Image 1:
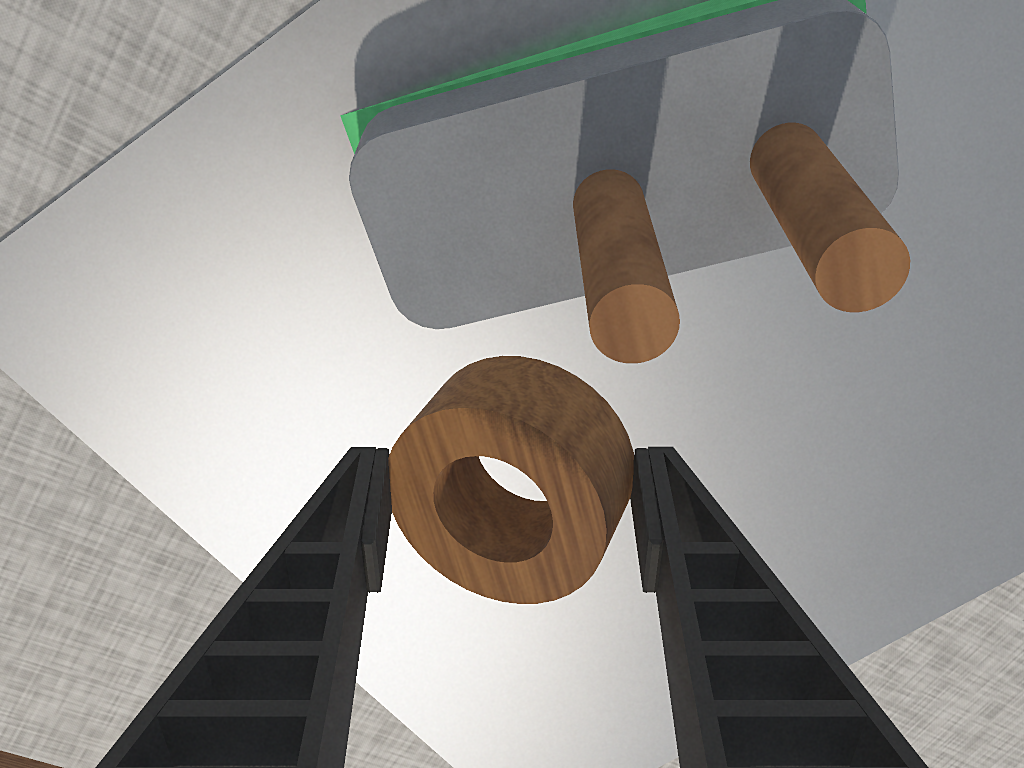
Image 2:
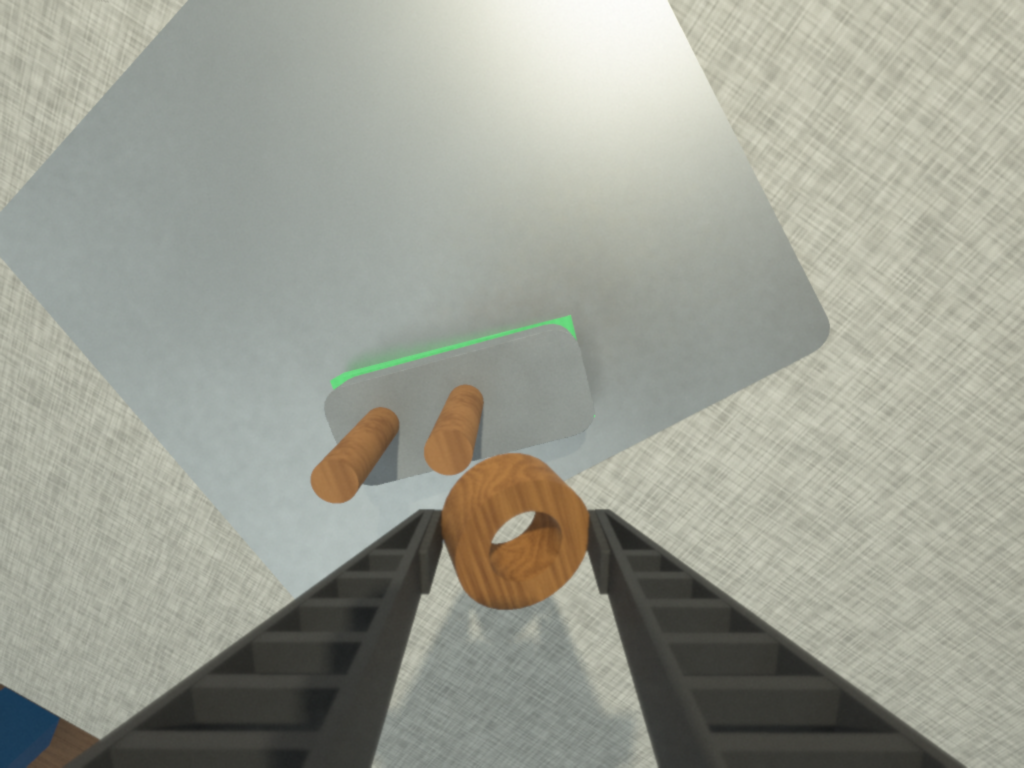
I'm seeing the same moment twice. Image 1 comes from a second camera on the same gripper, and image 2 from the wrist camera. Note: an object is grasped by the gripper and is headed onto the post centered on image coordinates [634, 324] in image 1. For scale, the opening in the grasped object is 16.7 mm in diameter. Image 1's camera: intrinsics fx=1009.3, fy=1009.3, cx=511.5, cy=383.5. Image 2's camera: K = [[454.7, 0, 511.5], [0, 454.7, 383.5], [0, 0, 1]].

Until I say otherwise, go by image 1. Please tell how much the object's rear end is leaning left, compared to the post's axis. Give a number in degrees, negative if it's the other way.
+21

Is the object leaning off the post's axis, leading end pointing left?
no

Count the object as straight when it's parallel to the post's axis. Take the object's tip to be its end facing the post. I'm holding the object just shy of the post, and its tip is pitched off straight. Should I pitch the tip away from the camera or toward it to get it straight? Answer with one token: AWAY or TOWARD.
TOWARD

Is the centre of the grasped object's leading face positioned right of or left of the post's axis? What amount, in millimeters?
left, 18 mm
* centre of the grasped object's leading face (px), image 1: (529, 451)
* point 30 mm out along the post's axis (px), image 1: (655, 424)
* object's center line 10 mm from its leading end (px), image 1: (503, 492)
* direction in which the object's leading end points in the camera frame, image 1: [0.36, -0.48, 0.80]
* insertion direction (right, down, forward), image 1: [0.00, -0.53, 0.85]
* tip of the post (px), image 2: (448, 453)
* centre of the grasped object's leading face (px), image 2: (503, 512)
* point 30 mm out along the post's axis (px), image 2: (431, 501)
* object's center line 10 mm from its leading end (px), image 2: (519, 535)
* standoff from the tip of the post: 36 mm
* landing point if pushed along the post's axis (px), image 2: (506, 451)
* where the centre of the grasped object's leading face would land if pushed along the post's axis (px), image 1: (526, 327)

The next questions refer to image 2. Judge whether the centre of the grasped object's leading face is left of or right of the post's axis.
right

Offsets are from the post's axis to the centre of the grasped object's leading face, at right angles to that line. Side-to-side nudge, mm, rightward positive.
-18 mm
